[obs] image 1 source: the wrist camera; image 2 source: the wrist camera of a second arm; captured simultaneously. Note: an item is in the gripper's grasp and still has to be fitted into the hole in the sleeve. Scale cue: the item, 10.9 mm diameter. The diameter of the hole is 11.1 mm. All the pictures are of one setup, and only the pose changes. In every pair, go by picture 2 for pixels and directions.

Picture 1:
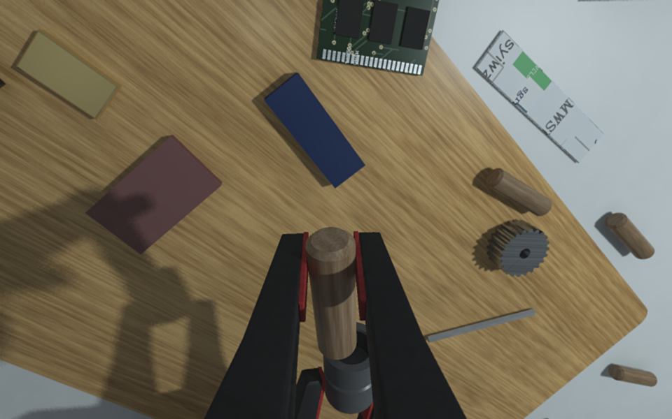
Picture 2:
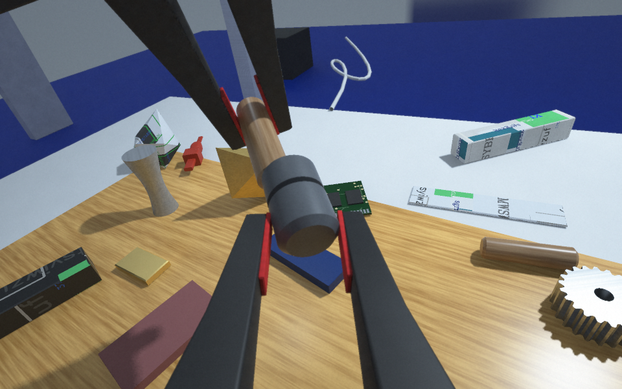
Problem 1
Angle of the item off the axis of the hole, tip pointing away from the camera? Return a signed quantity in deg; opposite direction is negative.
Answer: +2
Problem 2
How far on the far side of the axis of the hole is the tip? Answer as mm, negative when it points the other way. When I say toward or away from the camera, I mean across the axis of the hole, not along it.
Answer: +0.4
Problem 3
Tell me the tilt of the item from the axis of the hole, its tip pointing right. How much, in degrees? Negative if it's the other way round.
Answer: +2
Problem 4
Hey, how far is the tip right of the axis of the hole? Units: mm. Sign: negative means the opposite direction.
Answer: -4.0
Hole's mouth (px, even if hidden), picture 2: (289, 176)
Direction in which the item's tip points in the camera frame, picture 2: [0.31, 0.70, -0.64]
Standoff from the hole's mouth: 0.4 mm

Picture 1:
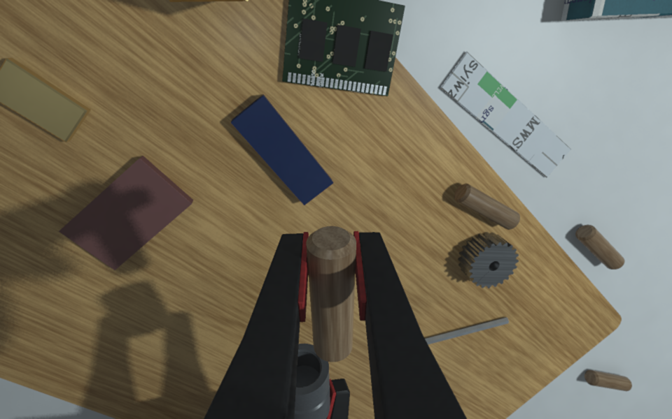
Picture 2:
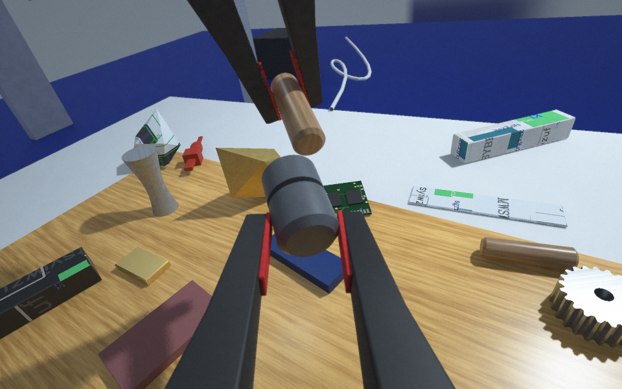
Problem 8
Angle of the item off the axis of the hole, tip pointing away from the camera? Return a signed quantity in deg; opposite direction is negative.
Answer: 0
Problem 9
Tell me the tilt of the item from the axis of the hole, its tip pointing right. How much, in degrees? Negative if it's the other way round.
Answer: 0
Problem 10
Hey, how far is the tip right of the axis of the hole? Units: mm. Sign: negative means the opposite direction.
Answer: +9.4
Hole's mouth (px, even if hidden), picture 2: (289, 176)
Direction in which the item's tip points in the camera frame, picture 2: [0.26, 0.69, -0.67]
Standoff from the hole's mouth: 10.1 mm
